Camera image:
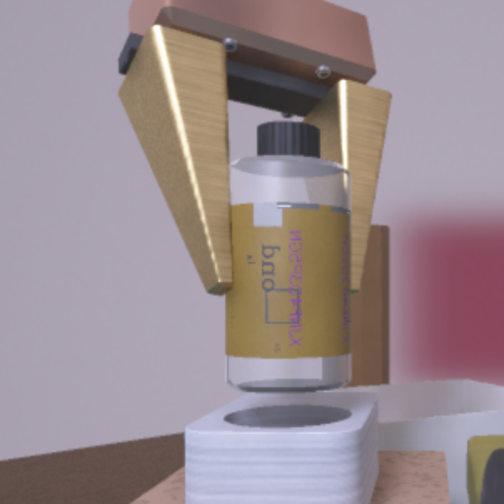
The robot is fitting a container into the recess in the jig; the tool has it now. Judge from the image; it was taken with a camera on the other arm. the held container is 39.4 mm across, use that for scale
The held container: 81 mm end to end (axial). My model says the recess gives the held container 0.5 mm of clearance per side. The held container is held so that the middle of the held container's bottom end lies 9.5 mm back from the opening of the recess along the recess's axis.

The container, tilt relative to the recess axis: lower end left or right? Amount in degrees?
0°
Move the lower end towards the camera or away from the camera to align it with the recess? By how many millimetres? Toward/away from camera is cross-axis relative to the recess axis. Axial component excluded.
Can't tell exactly from this view: probably between 5.0 mm towards and 8.0 mm away. I'd look again from closer, or from another side.
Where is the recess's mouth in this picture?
(288, 415)
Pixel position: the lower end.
(289, 385)
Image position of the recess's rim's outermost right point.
(352, 413)
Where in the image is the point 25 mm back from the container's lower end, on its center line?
(289, 307)
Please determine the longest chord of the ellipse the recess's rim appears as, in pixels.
129
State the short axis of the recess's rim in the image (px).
23
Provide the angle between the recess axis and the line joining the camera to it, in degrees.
80
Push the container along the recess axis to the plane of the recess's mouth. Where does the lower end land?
(289, 415)
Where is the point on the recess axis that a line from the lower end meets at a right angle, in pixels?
(288, 385)
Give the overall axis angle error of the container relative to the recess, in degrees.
0
